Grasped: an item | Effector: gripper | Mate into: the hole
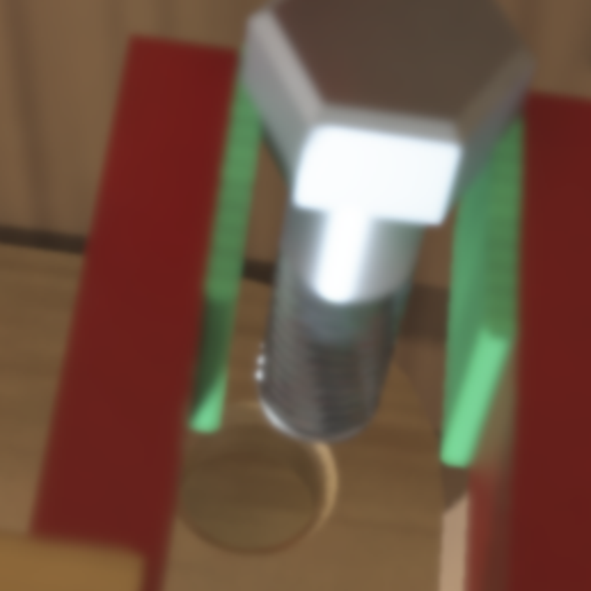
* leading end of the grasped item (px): (318, 391)
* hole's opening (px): (251, 476)
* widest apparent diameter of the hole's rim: 140 px
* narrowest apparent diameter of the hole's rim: 124 px
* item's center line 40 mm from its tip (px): (387, 64)
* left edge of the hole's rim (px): (182, 463)
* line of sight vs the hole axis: 29 deg
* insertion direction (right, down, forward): [-0.10, 0.62, 0.78]
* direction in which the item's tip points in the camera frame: [-0.10, 0.62, 0.78]
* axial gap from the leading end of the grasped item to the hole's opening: 11.4 mm
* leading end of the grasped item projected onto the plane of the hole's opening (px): (303, 462)
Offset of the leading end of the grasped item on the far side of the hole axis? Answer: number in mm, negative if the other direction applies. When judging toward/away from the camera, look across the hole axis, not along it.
2.3
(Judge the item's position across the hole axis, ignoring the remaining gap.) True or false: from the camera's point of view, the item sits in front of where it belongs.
False
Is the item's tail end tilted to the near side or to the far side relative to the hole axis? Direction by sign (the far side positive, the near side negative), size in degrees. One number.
0
